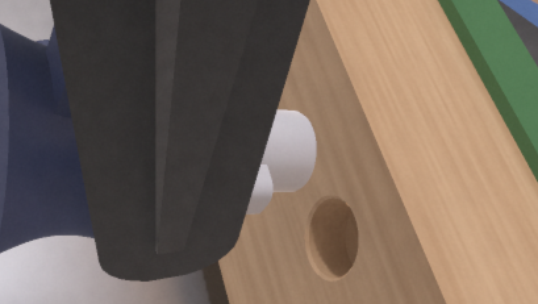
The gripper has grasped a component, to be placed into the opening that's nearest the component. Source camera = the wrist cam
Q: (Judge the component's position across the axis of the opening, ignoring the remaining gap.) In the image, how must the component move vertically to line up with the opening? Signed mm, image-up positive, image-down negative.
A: -11.3 mm
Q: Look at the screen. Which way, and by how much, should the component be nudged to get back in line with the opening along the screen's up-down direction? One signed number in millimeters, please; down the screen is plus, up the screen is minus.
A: +11.3 mm
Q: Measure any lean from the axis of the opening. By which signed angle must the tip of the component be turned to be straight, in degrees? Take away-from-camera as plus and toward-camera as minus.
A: +2°
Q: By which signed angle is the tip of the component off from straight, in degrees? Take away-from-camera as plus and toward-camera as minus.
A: -2°
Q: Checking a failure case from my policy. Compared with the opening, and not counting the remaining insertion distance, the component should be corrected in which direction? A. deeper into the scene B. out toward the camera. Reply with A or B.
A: A
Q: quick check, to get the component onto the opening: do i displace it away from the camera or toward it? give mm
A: away from the camera, 2.7 mm
